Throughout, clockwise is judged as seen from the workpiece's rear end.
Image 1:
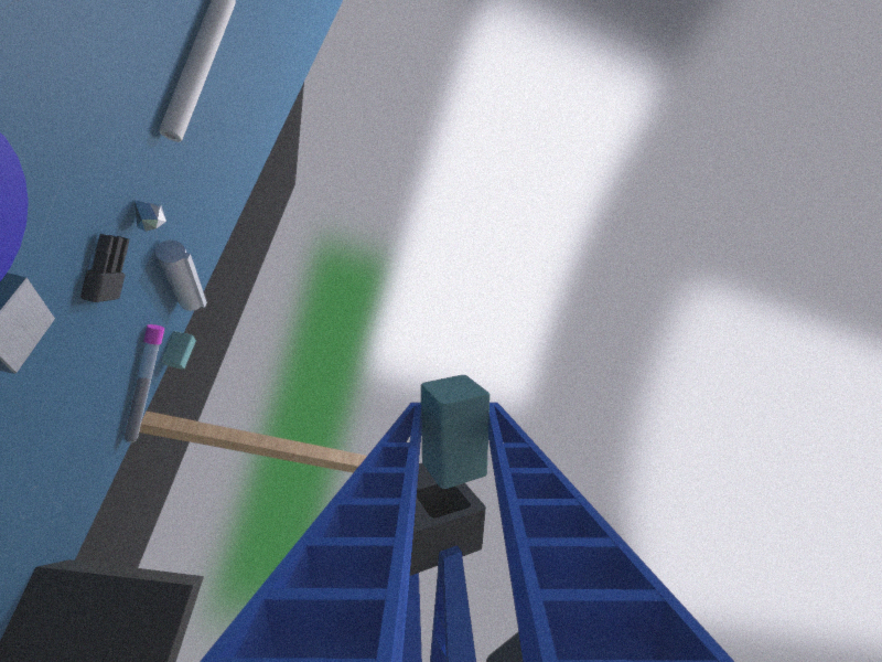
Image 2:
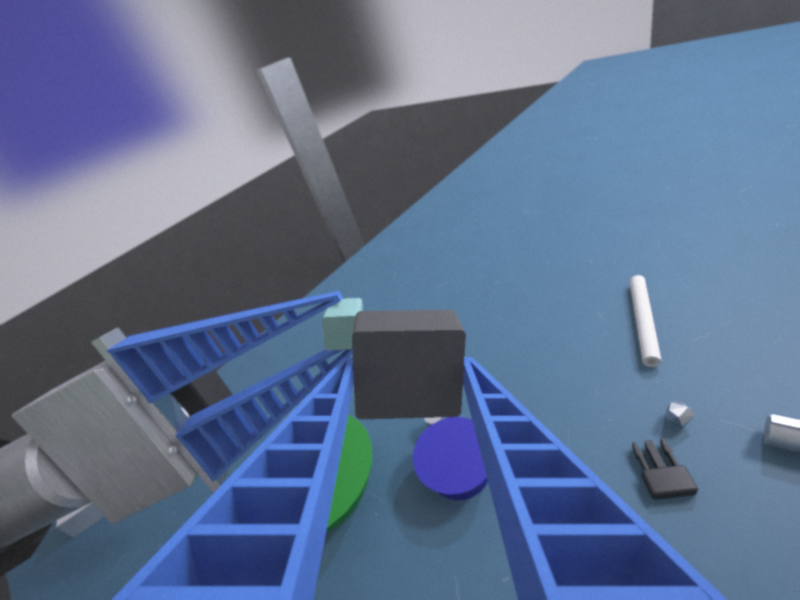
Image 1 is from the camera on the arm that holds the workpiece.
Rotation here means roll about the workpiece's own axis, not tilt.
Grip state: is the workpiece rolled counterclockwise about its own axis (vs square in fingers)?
yes

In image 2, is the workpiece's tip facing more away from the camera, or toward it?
toward
